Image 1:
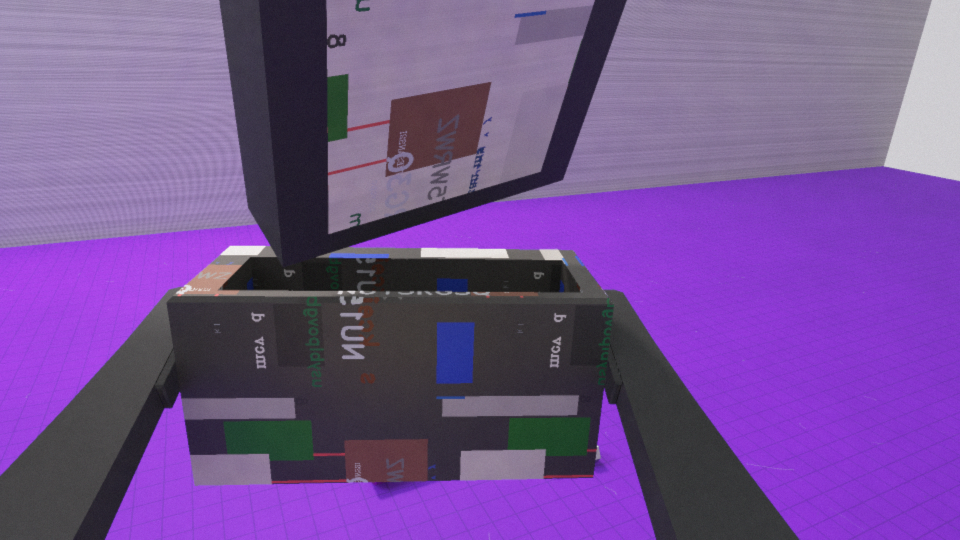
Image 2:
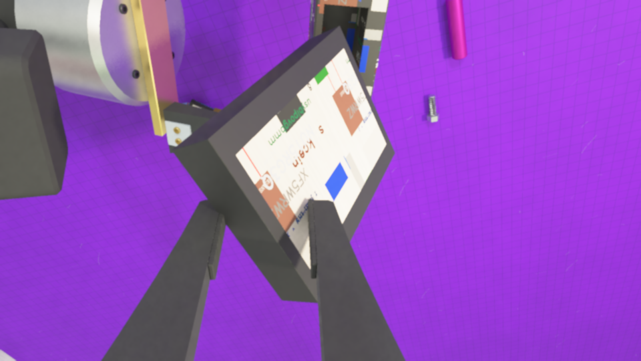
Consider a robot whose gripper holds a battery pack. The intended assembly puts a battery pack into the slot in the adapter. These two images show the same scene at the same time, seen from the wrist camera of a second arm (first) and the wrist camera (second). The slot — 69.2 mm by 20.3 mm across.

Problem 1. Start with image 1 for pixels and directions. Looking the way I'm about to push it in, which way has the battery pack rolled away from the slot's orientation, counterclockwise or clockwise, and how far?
Counterclockwise, 33°.
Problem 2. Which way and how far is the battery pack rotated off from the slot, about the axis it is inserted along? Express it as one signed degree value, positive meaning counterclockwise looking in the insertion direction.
+33°
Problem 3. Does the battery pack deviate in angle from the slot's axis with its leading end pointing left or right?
left
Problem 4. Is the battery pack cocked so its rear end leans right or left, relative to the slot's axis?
right
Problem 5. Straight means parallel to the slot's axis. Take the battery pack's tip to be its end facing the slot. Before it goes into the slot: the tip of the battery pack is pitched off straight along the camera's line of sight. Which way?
Away from the lens
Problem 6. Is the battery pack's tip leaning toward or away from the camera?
It's leaning away from the camera.
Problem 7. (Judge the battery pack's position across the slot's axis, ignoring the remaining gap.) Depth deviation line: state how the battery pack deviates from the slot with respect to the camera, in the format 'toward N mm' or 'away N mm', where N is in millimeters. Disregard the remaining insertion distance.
away 6.7 mm
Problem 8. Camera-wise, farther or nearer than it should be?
Farther
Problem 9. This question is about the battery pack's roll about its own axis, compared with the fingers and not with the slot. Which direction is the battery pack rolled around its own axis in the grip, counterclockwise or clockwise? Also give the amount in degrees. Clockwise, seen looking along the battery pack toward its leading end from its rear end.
33 degrees counterclockwise
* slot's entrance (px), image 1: [407, 273]
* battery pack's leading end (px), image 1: [421, 193]
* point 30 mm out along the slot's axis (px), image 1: [406, 124]
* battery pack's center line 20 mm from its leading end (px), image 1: [432, 109]
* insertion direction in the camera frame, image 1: [-0.03, 0.94, 0.33]
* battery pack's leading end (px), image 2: [354, 98]
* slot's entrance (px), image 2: [337, 79]
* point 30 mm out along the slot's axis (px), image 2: [344, 106]
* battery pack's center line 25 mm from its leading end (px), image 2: [333, 125]
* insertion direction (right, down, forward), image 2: [-0.06, -0.59, 0.80]
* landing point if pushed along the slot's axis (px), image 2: [350, 85]
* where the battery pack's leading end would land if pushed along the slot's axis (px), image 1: [421, 263]
